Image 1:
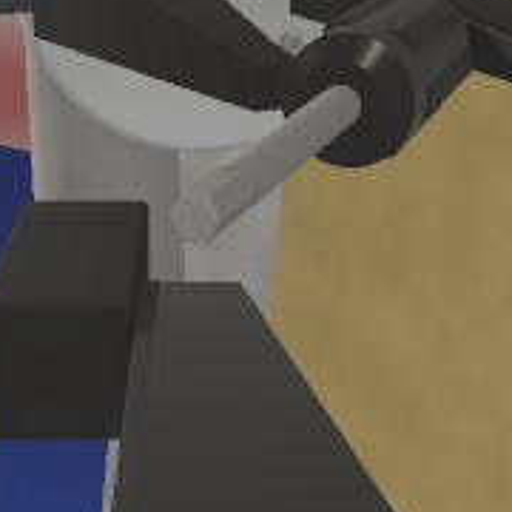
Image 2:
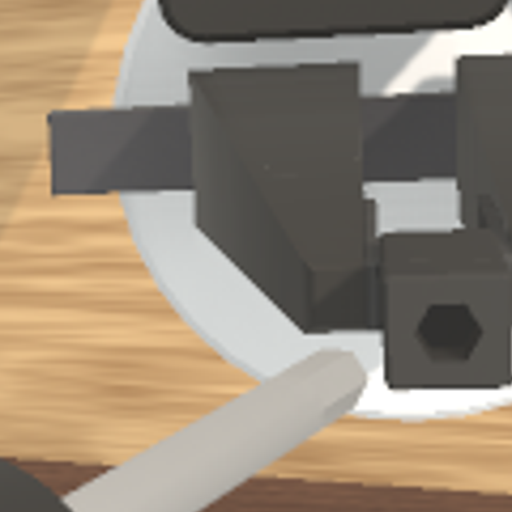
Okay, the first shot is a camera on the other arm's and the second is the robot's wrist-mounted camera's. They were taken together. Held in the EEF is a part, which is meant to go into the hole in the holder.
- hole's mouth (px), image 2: (448, 332)
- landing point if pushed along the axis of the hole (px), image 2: (340, 344)

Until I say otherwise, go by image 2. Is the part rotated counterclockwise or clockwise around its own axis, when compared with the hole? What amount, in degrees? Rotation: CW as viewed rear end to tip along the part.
counterclockwise, 1°

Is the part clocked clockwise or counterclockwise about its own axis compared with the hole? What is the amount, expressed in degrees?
counterclockwise, 1°
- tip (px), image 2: (338, 377)

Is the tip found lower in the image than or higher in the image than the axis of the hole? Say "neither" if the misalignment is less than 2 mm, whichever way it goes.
neither
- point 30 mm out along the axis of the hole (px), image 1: (110, 163)

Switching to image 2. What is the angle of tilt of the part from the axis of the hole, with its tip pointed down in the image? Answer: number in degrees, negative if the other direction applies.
-2

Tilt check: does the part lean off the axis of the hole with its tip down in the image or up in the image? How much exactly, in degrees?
up, 2°
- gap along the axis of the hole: 12 mm
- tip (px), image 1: (193, 219)
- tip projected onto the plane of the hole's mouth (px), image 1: (192, 264)
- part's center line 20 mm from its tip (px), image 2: (234, 442)

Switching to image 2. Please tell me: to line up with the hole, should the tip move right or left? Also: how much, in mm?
right, 8 mm

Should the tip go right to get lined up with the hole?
yes

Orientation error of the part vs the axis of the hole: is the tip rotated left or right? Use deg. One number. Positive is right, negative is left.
19
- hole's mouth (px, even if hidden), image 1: (86, 256)
